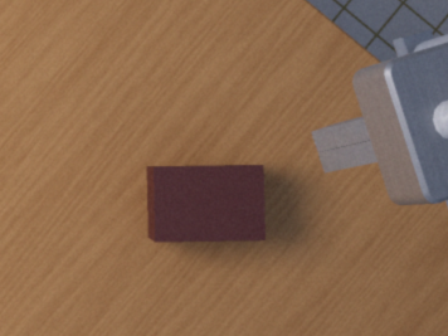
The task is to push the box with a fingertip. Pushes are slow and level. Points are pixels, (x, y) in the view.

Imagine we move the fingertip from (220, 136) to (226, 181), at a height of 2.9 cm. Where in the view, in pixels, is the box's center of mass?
(204, 202)

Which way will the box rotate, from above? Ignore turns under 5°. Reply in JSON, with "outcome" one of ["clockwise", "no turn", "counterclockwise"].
{"outcome": "clockwise"}
